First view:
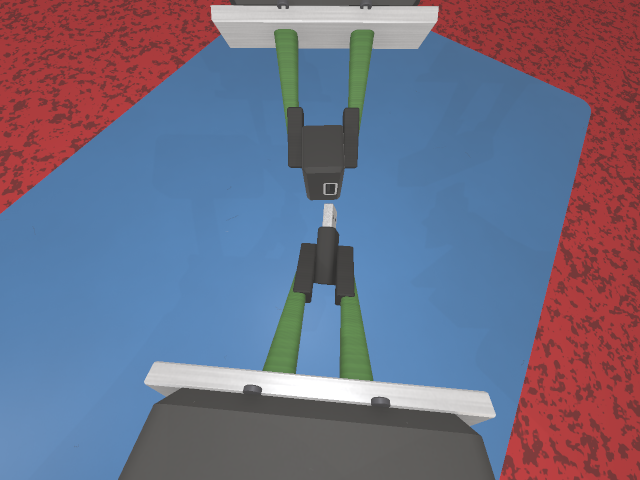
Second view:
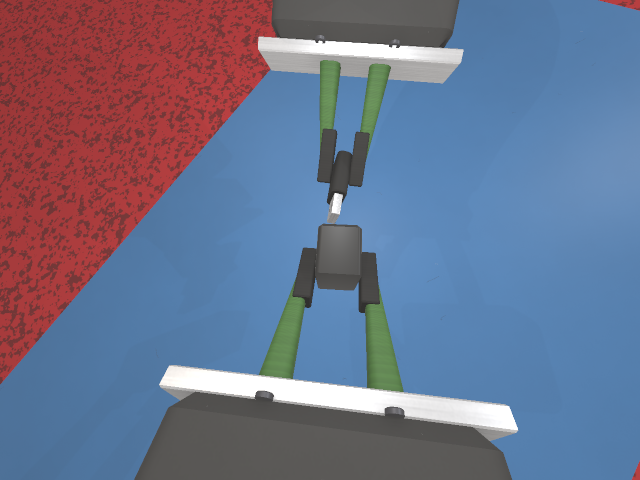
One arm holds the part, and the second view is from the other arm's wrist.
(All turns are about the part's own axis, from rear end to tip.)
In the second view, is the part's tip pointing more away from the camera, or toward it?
toward

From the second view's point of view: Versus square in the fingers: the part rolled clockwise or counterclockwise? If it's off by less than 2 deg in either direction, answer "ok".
clockwise
